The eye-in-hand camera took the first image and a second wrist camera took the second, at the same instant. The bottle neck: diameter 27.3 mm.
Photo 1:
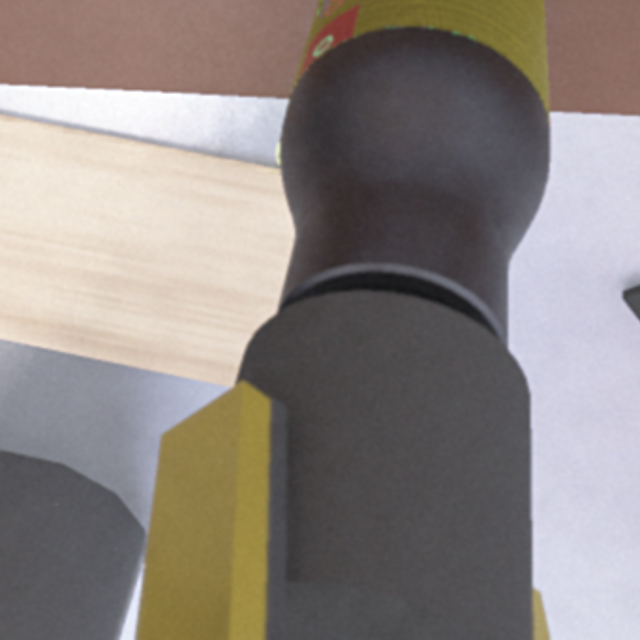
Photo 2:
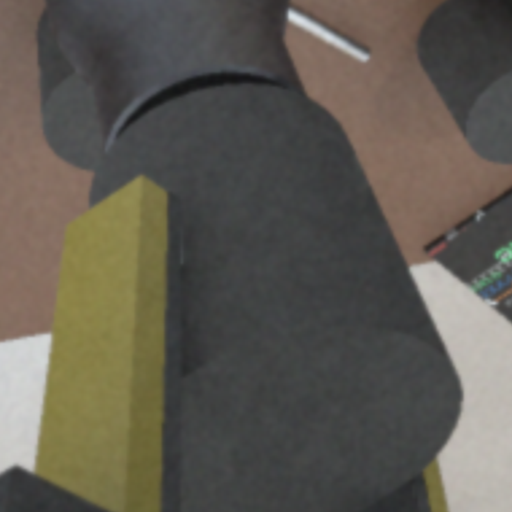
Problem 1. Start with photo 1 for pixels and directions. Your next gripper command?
It's lined up and straight, so guide it straight on.
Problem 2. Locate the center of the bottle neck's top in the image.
[387, 352]
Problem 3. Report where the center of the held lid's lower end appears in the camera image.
[382, 392]
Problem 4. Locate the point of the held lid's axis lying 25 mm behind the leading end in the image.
[353, 608]
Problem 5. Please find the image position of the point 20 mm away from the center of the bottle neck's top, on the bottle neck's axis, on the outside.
[368, 504]
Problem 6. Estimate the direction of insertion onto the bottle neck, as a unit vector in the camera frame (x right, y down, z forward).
[0.17, -0.59, 0.79]
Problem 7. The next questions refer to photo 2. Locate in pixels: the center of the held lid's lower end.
[223, 187]
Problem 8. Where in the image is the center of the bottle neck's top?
[213, 154]
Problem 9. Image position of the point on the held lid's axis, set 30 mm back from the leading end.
[289, 422]
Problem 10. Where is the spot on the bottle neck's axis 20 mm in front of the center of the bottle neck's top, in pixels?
[249, 285]
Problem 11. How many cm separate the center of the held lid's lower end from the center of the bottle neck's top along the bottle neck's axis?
0.6 cm
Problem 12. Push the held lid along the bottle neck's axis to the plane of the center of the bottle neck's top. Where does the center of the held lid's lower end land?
[213, 154]
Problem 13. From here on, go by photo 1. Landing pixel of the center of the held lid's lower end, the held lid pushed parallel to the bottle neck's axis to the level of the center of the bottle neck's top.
[387, 352]
